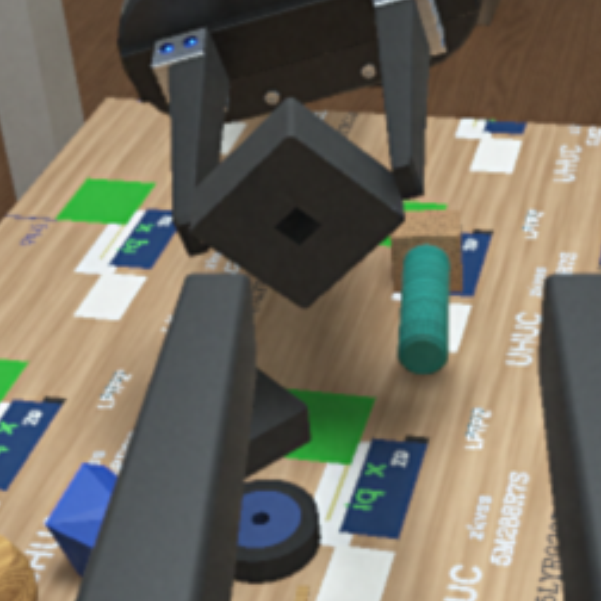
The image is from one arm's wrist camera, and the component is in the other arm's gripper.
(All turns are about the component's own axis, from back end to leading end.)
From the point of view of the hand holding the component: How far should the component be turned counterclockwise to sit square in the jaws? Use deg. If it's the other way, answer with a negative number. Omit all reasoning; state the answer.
31
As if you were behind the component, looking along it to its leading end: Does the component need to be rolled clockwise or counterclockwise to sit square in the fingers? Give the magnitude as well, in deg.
31° counterclockwise
